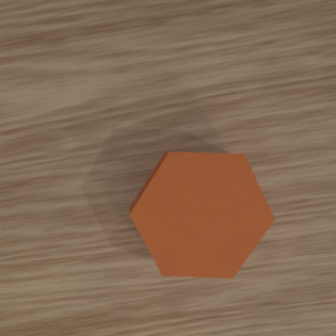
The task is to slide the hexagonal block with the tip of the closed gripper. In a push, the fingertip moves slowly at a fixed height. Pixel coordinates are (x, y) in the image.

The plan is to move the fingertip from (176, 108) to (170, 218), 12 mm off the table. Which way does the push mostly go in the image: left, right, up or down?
down

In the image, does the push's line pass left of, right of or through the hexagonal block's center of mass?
Left of it

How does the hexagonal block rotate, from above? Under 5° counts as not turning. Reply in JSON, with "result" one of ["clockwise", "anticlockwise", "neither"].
{"result": "anticlockwise"}
